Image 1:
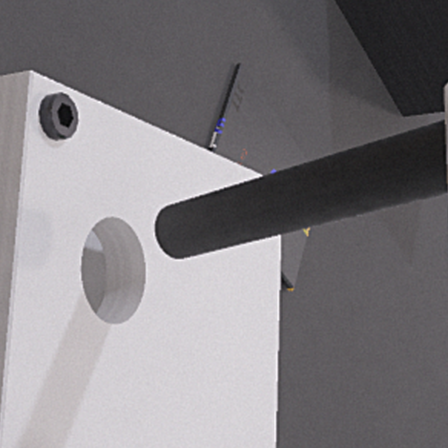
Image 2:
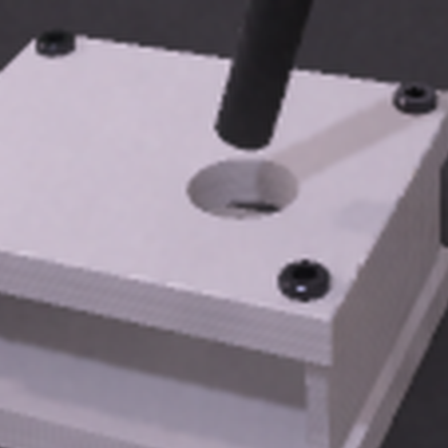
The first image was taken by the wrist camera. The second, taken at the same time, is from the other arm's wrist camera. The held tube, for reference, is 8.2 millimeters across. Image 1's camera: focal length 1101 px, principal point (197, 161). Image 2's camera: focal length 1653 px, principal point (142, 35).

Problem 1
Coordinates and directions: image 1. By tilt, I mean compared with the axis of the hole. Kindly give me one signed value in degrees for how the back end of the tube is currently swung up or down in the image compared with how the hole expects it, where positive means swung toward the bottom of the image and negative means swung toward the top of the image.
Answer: -7°

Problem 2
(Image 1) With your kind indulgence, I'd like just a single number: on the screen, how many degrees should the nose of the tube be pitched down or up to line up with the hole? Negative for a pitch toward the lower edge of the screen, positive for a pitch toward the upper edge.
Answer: +7°

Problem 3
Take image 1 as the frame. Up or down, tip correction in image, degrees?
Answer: Up 7°

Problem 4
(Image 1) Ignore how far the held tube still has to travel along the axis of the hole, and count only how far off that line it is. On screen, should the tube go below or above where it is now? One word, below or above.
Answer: below

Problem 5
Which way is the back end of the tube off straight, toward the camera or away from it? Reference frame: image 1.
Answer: Toward the camera, by 16°.

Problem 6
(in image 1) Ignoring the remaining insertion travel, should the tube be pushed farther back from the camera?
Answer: Yes.
